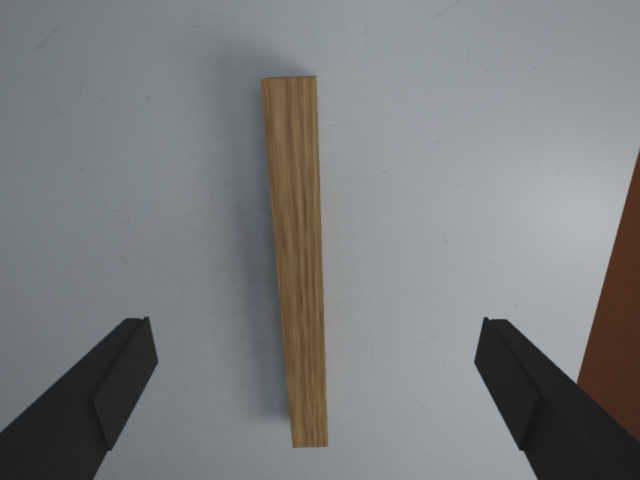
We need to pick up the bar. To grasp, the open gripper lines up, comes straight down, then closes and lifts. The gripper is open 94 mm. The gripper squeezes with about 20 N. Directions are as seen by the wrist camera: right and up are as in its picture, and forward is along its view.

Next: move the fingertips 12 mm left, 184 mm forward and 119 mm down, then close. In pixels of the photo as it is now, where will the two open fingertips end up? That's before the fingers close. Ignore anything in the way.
(241, 433) and (364, 433)

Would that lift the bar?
Yes.

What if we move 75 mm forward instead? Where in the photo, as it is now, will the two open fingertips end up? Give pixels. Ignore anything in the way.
(220, 299) and (415, 300)

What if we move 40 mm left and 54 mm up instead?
(15, 153) and (339, 154)

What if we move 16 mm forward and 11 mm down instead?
(175, 360) and (458, 360)
